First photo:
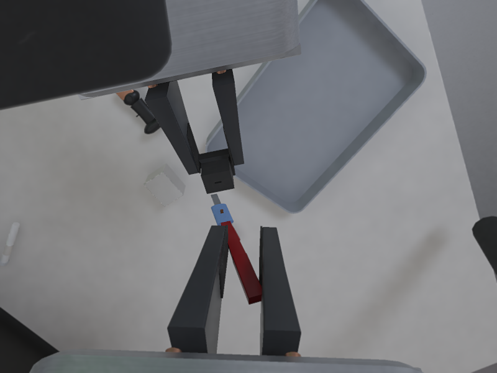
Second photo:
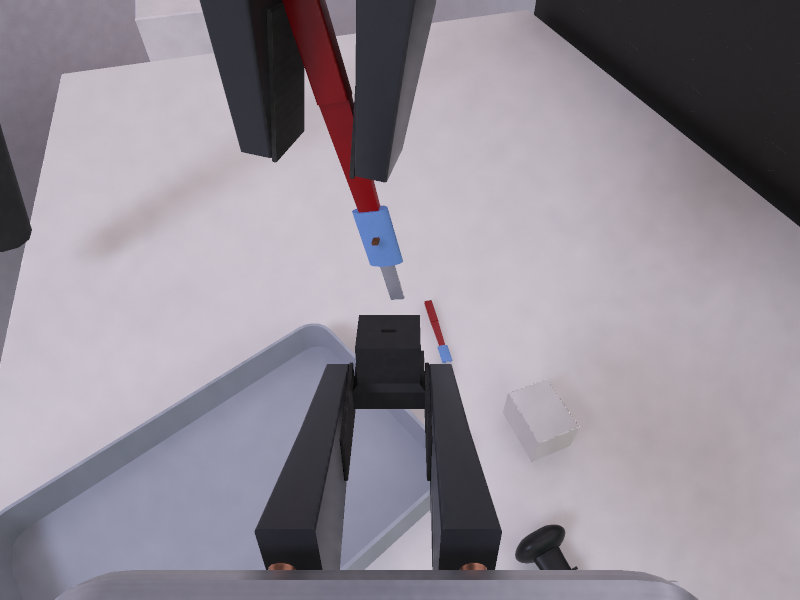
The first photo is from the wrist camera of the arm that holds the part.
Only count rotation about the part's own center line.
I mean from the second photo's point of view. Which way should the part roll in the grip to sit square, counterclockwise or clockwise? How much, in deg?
Clockwise, 2.1°
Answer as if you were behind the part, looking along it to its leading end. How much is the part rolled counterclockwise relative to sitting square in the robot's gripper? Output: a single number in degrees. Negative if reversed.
2.1
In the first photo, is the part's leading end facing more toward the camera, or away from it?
Away
